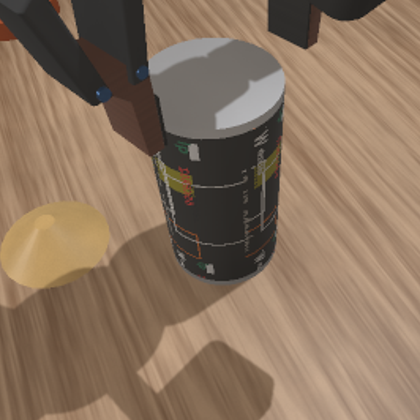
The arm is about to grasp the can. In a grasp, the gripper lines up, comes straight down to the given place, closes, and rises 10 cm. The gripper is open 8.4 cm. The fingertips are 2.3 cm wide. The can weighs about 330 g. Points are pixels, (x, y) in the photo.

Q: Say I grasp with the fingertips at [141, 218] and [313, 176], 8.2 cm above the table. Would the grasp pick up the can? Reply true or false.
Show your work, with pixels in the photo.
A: Way in: clear.
The fingers overlap it by 4.0 cm from their tips.
They meet a corner or a slope.
That's too steep for friction to hold.
Answer: false
